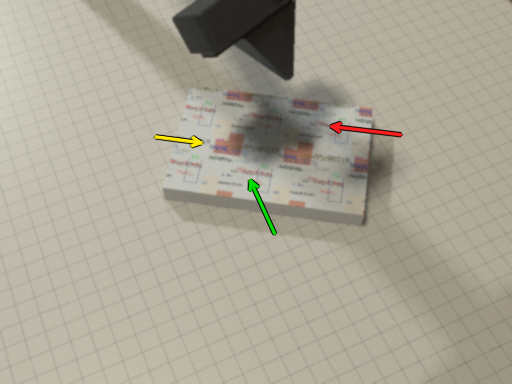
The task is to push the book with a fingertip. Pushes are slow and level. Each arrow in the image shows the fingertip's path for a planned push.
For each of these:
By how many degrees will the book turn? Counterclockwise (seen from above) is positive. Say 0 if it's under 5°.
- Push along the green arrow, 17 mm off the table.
-14
